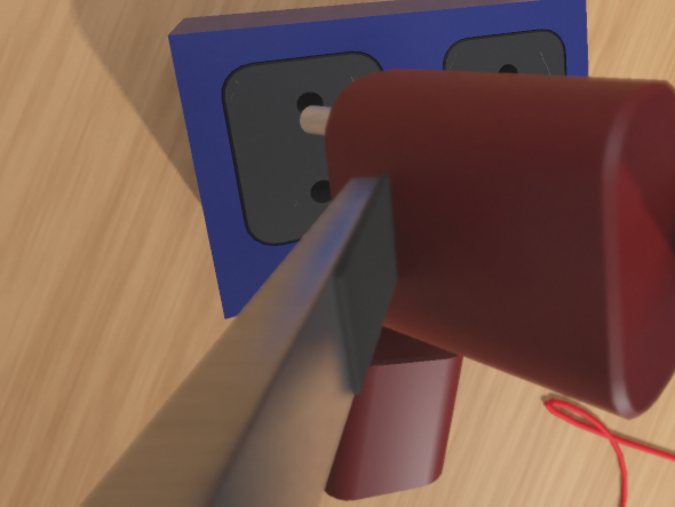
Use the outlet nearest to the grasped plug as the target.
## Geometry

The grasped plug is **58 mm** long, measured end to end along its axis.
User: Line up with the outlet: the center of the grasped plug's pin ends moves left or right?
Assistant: right
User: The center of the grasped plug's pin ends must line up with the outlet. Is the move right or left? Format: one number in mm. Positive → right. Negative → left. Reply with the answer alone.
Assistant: 2
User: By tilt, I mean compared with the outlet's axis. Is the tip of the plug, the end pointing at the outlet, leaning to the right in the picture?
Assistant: No
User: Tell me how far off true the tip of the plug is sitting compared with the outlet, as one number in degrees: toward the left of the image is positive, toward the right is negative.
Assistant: 30°
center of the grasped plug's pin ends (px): (318, 177)
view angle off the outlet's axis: 17°
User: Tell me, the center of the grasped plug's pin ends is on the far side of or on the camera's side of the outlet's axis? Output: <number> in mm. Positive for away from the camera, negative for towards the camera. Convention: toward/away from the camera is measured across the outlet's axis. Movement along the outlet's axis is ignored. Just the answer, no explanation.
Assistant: -5
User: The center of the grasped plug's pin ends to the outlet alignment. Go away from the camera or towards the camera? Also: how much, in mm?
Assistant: 5 mm away
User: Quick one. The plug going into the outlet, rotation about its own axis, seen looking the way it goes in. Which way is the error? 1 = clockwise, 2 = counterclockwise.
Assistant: 1
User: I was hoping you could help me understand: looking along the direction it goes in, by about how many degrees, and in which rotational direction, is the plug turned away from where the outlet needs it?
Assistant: 2° clockwise
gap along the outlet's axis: 31 mm
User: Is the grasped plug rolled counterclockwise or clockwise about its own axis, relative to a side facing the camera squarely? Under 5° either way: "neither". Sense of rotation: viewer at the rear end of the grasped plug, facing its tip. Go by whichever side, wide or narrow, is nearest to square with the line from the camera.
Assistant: counterclockwise
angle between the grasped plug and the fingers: 56°
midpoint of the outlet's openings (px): (316, 148)
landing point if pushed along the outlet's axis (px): (300, 130)
